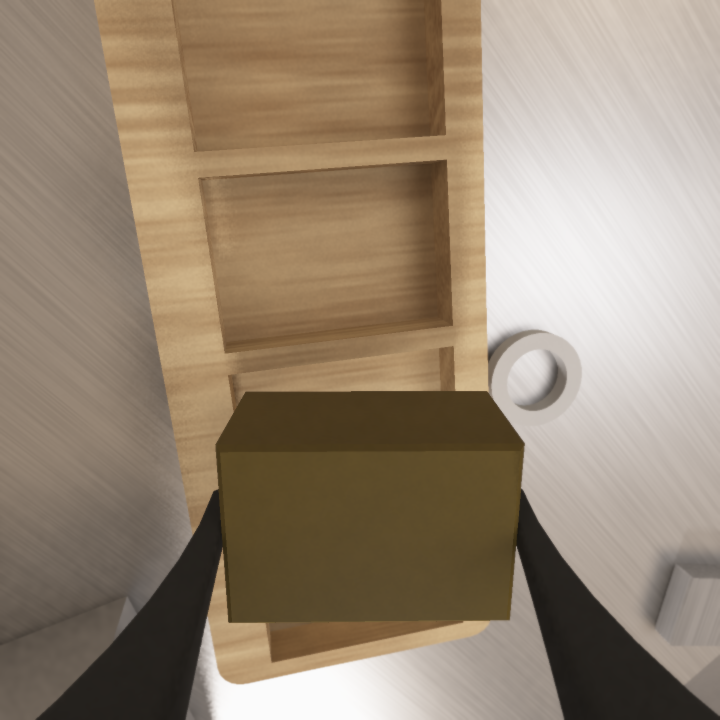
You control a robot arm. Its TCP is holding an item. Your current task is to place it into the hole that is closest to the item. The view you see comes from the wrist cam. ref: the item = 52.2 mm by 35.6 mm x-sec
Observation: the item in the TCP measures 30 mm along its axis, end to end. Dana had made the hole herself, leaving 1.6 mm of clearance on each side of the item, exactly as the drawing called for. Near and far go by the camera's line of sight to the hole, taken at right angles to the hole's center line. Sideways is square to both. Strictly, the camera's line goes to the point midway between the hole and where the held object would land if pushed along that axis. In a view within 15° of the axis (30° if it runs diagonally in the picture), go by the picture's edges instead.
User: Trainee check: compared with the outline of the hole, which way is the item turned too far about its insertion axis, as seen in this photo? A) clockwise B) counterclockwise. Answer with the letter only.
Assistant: A

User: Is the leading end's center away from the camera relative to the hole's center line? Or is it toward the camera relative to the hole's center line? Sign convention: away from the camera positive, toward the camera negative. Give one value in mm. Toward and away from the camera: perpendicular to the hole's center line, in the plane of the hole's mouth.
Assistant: 1.5

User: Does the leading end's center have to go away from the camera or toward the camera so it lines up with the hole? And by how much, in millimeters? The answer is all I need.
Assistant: toward, 1.5 mm

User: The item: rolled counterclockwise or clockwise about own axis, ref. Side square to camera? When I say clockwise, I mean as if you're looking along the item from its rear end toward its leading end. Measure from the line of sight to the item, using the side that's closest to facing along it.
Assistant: clockwise

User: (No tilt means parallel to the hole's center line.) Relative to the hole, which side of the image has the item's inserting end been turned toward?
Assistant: Right

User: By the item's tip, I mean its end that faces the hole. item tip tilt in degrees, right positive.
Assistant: 9.3
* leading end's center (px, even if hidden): (366, 464)
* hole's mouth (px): (351, 434)
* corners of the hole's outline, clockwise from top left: (227, 375), (453, 346), (458, 485), (250, 521)
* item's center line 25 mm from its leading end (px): (369, 525)
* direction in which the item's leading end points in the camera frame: [-0.01, -0.27, 0.96]
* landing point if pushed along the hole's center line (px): (354, 438)
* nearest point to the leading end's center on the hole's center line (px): (362, 459)
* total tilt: 9.9°
